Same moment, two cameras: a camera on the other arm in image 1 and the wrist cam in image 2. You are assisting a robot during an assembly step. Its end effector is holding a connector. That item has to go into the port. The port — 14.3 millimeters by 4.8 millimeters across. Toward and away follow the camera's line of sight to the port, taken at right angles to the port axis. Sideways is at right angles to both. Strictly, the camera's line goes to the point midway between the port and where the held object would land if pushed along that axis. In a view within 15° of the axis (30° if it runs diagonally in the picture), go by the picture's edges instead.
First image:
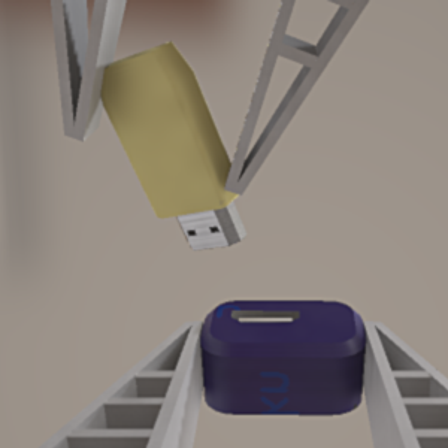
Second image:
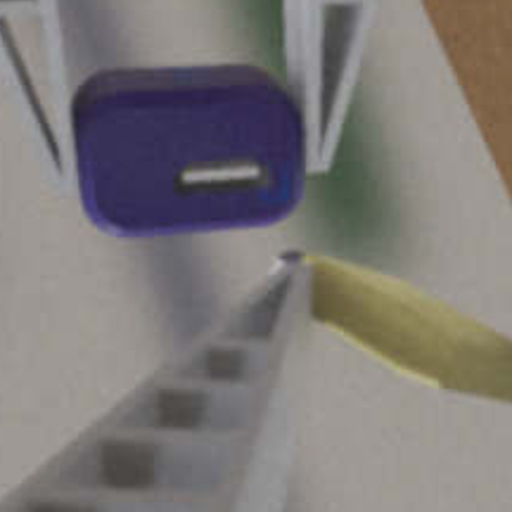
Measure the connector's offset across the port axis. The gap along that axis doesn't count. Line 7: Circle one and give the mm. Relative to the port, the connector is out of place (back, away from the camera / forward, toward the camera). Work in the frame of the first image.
Back, away from the camera, 13 mm
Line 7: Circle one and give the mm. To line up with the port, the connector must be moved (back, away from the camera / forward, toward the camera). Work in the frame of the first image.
Forward, toward the camera, 13 mm
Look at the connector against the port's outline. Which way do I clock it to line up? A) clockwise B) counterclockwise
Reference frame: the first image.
B
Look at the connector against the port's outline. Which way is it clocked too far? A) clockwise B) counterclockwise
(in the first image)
A
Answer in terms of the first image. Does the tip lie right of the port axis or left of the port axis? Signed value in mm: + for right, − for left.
-10
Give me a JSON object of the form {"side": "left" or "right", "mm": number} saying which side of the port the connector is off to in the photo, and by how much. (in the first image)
{"side": "left", "mm": 10}
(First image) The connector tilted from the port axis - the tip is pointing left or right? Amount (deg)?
Right, 20°
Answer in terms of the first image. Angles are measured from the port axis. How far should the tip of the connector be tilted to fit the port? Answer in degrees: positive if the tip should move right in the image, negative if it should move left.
-20°
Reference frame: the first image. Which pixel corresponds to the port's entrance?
[265, 316]
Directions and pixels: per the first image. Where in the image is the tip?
[216, 243]
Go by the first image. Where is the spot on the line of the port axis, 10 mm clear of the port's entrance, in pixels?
[264, 272]
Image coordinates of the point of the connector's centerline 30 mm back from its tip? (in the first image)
[155, 107]
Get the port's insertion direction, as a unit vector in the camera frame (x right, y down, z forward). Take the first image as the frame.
[0.00, 0.85, 0.53]
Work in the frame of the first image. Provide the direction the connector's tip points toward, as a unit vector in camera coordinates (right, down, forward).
[0.34, 0.80, 0.50]
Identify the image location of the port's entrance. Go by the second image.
[222, 176]
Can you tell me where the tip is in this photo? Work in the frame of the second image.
[310, 270]
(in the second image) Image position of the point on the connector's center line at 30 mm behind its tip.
[438, 344]
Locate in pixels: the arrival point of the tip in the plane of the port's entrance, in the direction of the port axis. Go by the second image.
[294, 242]
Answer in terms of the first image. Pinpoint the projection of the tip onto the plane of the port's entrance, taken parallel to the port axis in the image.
[218, 291]
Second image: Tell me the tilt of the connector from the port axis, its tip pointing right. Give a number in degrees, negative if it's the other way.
-18
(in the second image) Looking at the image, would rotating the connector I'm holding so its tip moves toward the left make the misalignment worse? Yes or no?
Yes
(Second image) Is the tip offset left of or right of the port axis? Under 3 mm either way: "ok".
Right
